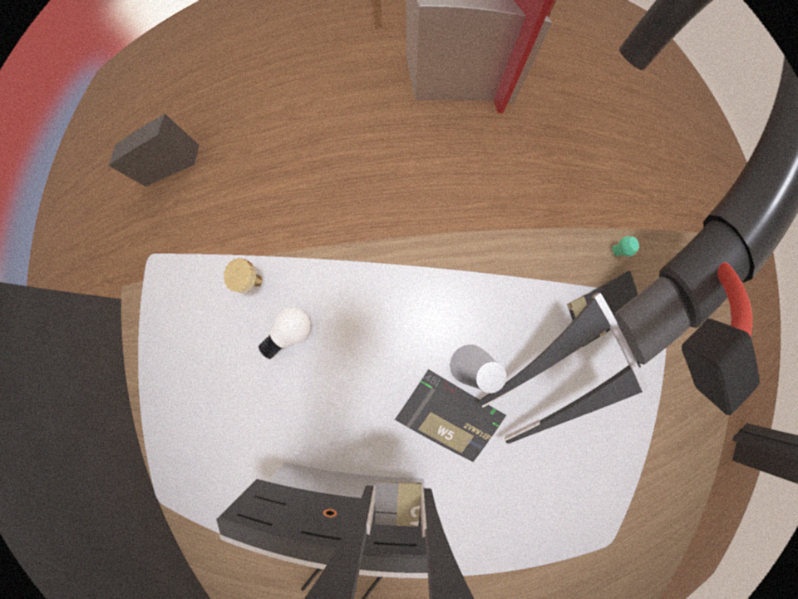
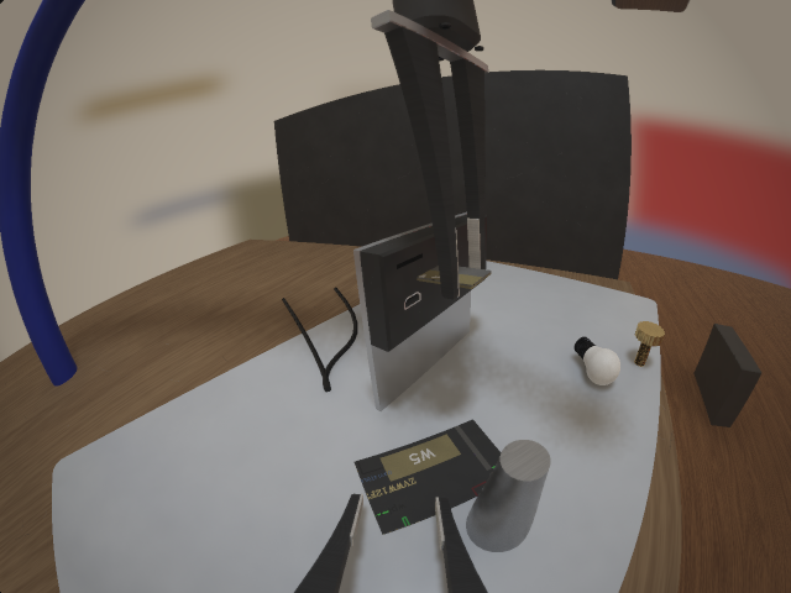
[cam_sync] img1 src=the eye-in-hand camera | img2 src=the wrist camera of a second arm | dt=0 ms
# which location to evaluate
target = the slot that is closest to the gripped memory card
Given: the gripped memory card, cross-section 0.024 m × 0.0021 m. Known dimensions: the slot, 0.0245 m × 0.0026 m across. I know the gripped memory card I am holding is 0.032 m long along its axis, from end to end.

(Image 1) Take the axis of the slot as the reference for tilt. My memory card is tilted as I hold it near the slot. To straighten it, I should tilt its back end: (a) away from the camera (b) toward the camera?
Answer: a
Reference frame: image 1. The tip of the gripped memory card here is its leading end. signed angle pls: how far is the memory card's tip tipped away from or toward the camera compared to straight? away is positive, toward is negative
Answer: +4°
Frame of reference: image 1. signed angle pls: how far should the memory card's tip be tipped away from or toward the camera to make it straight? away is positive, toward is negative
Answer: -4°
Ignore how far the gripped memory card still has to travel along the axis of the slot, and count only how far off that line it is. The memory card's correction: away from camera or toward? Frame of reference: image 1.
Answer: Toward the camera.
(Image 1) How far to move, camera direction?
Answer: 4.3 mm toward the camera.
